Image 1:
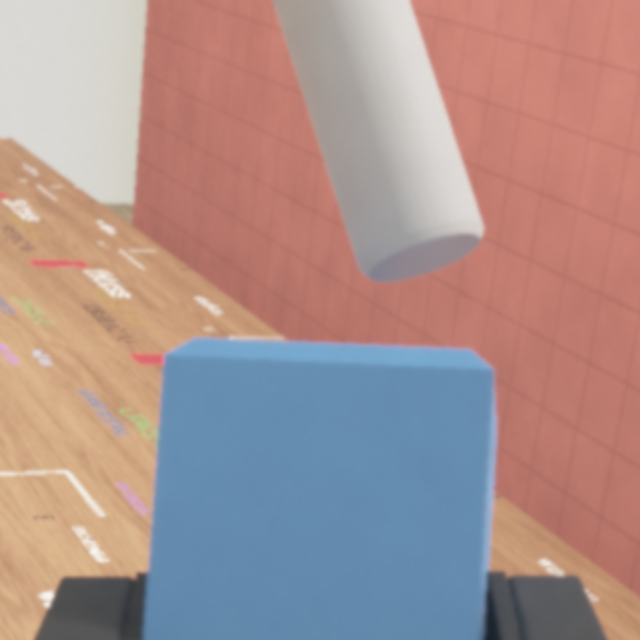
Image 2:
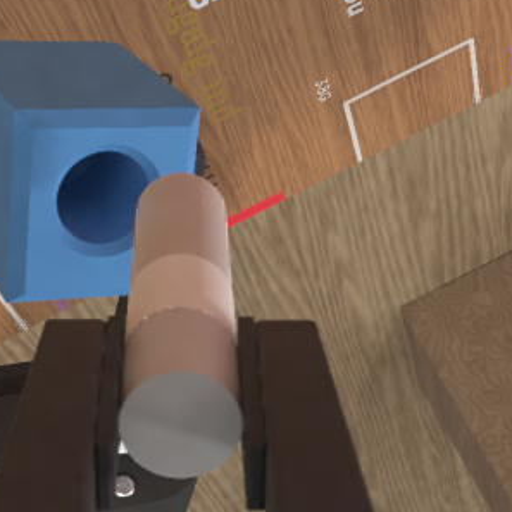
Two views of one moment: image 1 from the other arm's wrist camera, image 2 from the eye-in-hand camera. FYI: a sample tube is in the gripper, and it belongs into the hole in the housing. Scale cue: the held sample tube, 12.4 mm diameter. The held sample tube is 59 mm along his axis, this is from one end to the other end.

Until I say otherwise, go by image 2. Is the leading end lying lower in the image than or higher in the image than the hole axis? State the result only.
Higher
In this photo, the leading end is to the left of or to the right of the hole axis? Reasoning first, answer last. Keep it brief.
Leading end at x=181, y=212, hole at x=107, y=201
Gap along the axis ≈ 12.4 mm
Pushed straight in, it lands at x=150, y=182
Its miss has a component of 44.4 px to the right
Scale that way ≈ 6.63 px/mm
Offset = 44.4 / 6.63 = 6.7 mm
Answer: Right
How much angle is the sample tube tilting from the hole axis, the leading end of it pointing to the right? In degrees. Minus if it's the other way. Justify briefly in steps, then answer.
Leading end at x=181, y=212
50 mm back along its center line: x=180, y=385
If it were straight, that would be at x=347, y=377
The difference has a component of 157.2 px to the left
At about 8.73 px/mm, that's 157.2 / 8.73 = 18.0 mm
Its tail end leans asin(18.0 / 50) = 21° that way, so its leading end points to the right
Answer: 21
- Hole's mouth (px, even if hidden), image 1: x=345, y=378
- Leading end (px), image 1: x=424, y=258
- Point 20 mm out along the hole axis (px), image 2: x=155, y=254
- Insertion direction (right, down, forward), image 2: [-0.38, -0.44, 0.81]
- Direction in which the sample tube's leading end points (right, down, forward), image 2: [-0.03, -0.45, 0.89]
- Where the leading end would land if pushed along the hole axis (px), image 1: x=416, y=387
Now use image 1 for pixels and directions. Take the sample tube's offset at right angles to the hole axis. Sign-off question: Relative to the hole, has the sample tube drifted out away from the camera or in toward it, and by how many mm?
Out away from the camera, 2.1 mm
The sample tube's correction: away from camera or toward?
Toward the camera.
